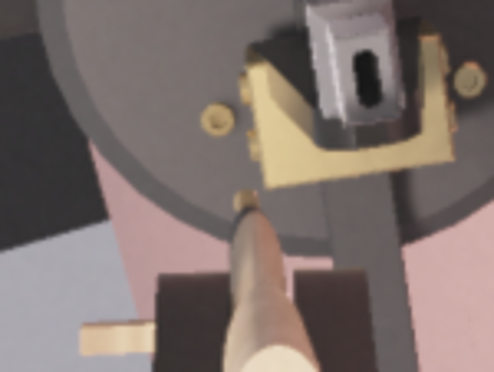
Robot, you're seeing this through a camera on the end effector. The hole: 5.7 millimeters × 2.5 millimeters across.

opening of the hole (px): (367, 78)
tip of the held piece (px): (247, 217)
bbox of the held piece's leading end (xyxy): [235, 188, 259, 246]
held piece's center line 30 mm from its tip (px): (260, 317)
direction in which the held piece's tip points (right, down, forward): [-0.05, -0.18, 0.98]
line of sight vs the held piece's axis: 13°
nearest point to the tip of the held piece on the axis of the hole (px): (384, 113)
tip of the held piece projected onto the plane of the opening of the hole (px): (246, 171)
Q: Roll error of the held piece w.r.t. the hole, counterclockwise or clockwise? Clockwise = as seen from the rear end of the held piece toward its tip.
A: clockwise
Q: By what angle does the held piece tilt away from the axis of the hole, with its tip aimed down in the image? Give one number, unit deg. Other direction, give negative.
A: 1
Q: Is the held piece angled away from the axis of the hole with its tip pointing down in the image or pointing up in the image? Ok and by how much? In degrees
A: down, 1°
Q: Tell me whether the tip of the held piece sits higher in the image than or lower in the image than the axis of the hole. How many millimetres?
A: lower, 8.9 mm
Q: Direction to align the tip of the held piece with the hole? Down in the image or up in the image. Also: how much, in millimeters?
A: up, 8.9 mm
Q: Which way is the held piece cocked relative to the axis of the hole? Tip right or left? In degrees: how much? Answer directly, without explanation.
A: left, 1°
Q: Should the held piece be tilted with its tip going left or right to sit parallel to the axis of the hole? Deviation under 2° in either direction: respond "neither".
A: neither
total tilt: 2°
